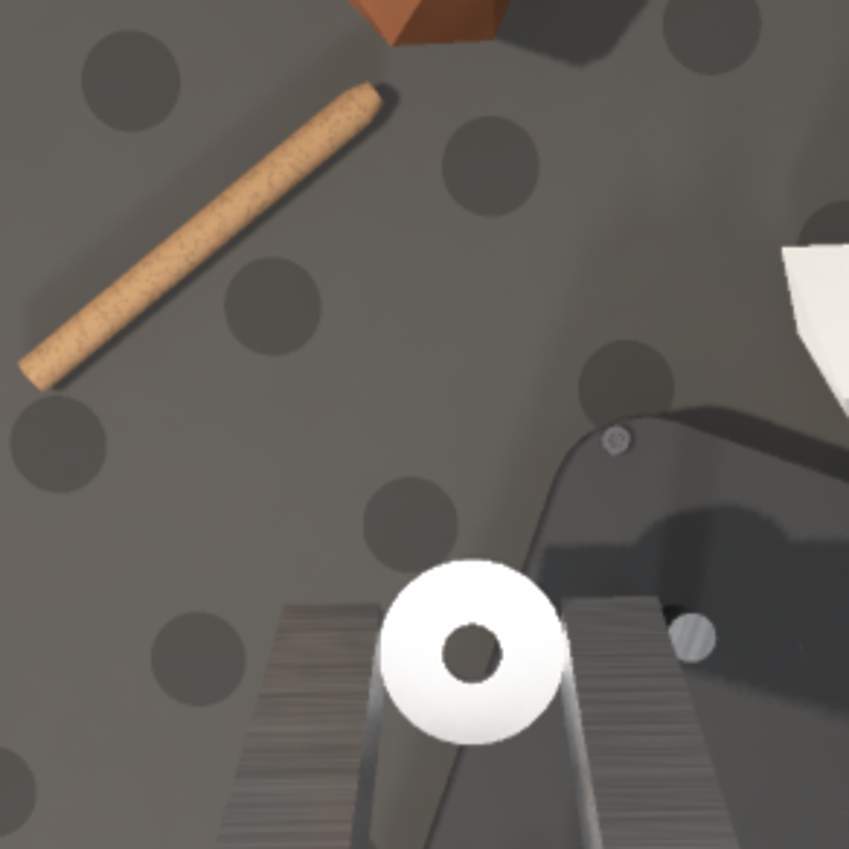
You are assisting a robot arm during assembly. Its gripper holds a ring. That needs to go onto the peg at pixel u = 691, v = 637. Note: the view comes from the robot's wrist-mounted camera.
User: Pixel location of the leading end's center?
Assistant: [471, 648]

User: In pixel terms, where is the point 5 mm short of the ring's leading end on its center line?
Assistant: [472, 653]

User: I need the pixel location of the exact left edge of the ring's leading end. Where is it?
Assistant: [382, 648]

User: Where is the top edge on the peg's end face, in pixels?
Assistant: [691, 613]

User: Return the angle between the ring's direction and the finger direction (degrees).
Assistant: 17°

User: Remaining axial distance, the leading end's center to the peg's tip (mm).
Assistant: Unclear from nearly end-on: probably 11 to 32 mm. A side view would settle it.

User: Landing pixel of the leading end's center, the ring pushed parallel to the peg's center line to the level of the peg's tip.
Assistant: [471, 630]

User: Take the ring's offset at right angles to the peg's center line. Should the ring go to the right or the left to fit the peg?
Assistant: It should go to the right.

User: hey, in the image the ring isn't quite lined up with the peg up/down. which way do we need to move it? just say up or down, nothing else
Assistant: down

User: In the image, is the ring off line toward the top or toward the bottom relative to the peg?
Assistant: Toward the top
